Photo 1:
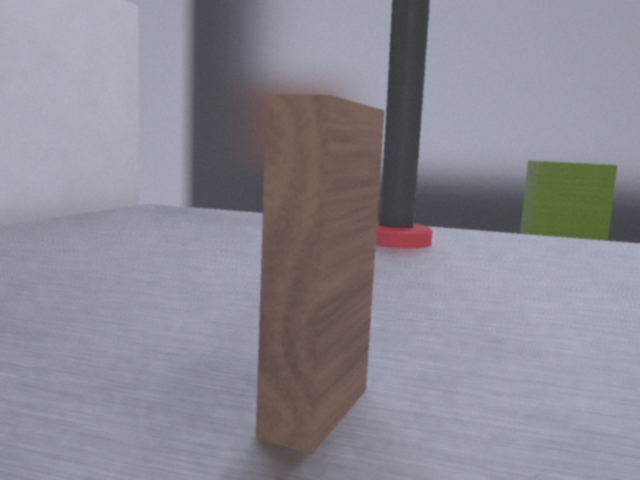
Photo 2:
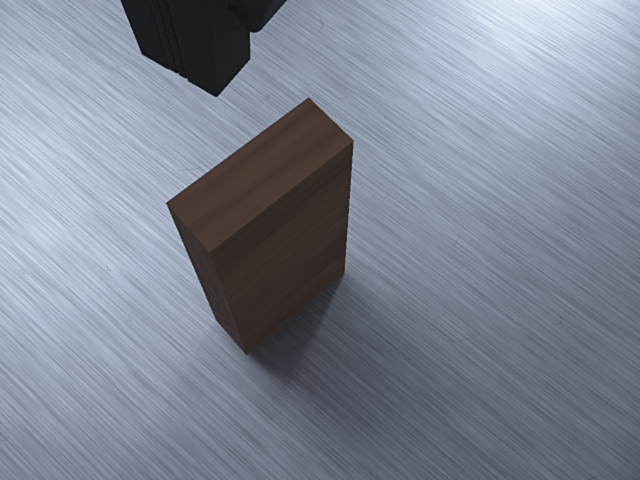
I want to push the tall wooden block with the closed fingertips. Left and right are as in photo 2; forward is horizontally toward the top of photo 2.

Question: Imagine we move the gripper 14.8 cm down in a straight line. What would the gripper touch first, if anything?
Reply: The tall wooden block
